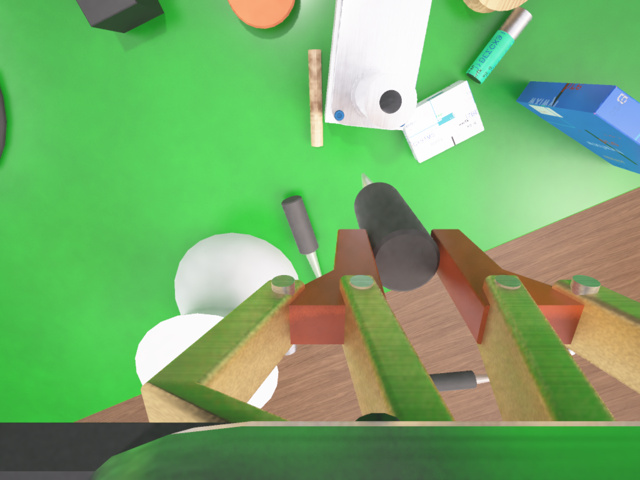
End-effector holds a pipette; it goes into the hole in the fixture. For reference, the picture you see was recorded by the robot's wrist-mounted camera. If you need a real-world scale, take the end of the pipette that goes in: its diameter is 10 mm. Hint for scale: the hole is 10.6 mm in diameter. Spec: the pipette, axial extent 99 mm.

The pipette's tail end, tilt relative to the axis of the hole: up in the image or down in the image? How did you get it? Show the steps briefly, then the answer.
Tip at [363, 175]
50 mm back along its center line: [377, 205]
If it were straight, that would be at [377, 208]
The difference has a component of 3.7 px up in the image
At about 2.5 px/mm, that's 3.7 / 2.5 = 1.5 mm
Its tail end leans asin(1.5 / 50) = 2° that way, so its tip points down in the image
=> up
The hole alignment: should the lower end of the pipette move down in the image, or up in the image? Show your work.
Tip at [363, 175], hole at [390, 101]
Gap along the axis ≈ 1.3 mm
Pushed straight in, it lands at [362, 174]
Its miss has a component of 72.5 px down in the image
Scale that way ≈ 2.11 px/mm
Offset = 72.5 / 2.11 = 34.4 mm
=> up
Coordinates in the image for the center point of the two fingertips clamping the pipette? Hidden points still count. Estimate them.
[397, 244]
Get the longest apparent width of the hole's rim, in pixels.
24
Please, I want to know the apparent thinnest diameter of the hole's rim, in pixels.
22
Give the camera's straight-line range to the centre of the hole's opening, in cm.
18.8 cm
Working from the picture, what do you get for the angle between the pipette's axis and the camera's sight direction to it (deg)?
15
